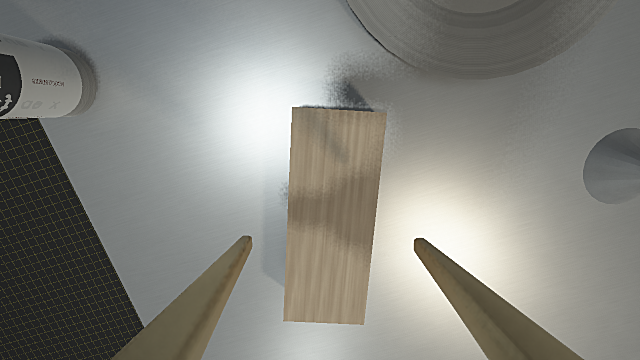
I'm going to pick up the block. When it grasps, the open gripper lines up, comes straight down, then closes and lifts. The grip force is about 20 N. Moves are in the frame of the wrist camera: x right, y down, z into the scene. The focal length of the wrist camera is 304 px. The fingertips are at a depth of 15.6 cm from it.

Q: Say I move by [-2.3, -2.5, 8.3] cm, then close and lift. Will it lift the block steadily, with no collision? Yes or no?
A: No

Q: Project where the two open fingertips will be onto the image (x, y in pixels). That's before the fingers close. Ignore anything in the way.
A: [246, 188] and [352, 189]

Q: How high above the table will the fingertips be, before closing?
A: 2.0 cm

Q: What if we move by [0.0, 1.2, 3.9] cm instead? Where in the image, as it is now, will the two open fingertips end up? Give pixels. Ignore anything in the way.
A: [265, 248] and [394, 249]

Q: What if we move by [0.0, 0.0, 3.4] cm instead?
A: [264, 231] and [397, 233]

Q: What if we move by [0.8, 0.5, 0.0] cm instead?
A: [267, 250] and [428, 252]

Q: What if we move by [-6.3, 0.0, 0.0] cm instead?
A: [130, 242] and [292, 244]
